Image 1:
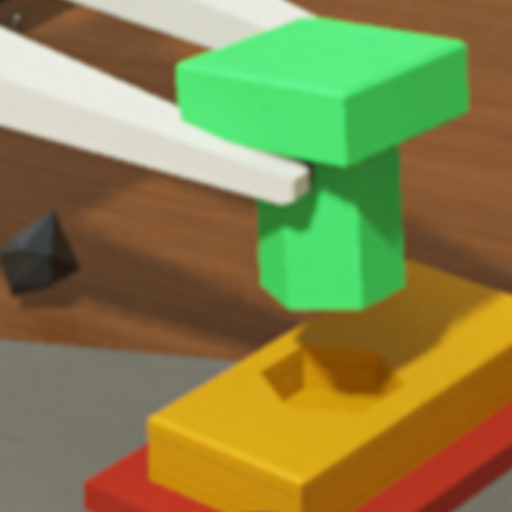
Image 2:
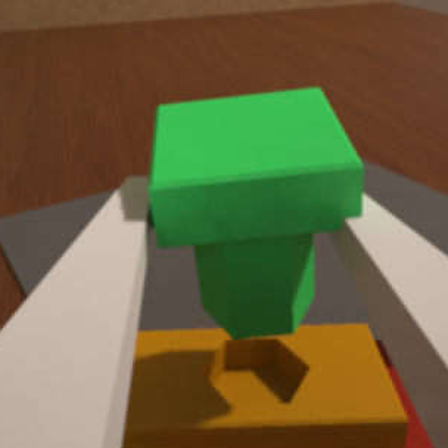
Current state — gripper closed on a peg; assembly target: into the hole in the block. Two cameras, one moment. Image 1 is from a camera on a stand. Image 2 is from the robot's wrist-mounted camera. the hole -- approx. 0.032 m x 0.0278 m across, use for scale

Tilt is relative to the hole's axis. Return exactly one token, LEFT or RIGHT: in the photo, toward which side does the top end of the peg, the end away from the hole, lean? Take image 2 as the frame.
LEFT
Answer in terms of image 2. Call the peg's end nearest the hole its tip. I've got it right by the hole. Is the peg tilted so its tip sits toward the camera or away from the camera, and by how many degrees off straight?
Tip away from the camera, 6°
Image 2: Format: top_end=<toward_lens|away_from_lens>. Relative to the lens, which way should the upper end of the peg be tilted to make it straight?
top_end=away_from_lens
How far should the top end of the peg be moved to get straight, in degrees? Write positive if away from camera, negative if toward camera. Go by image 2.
+6°
